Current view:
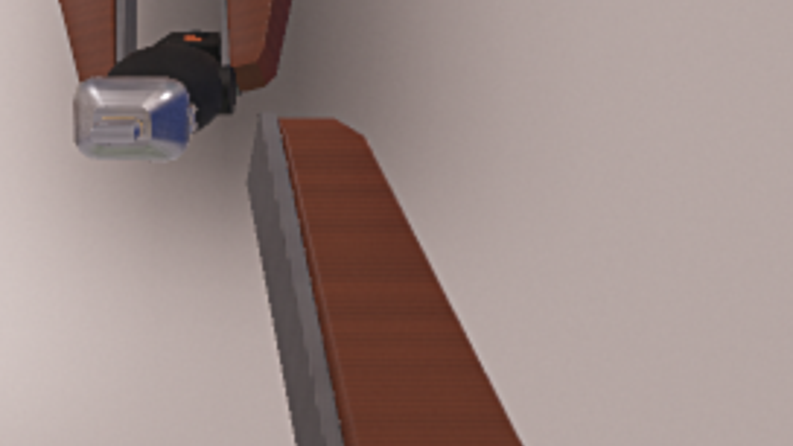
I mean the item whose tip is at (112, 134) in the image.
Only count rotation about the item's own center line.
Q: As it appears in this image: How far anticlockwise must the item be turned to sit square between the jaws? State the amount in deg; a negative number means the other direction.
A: 15
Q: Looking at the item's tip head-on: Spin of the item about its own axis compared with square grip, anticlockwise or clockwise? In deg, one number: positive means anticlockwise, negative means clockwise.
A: -15
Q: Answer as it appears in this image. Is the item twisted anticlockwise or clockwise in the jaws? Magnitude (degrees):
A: 15 degrees clockwise
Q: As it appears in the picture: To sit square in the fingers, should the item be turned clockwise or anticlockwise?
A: Anticlockwise
